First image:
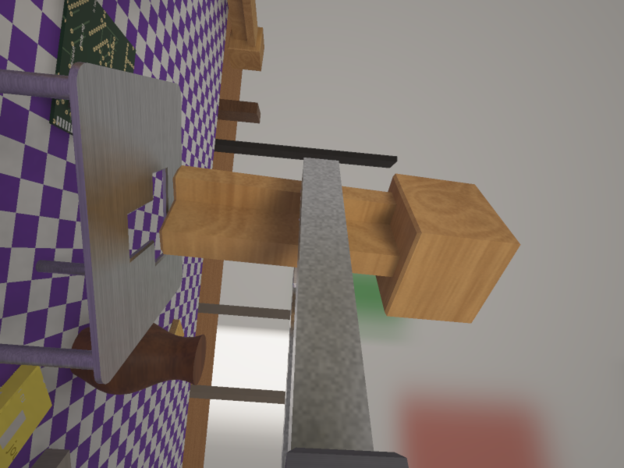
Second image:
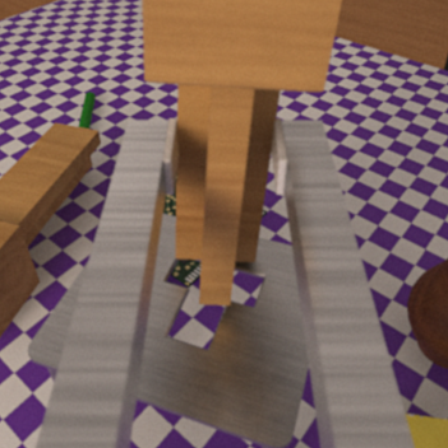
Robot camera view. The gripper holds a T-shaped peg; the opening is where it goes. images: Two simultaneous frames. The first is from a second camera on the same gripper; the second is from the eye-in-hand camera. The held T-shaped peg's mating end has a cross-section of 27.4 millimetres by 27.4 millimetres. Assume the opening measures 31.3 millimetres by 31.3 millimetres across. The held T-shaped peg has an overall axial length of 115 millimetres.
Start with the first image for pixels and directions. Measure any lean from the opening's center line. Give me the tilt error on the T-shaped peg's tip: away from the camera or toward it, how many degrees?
Toward the camera, 5°

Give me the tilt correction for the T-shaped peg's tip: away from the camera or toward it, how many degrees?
Away from the camera, 5°

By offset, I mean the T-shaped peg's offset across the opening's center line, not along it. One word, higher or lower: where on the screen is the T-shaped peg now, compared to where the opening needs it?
higher

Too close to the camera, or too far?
Too far.
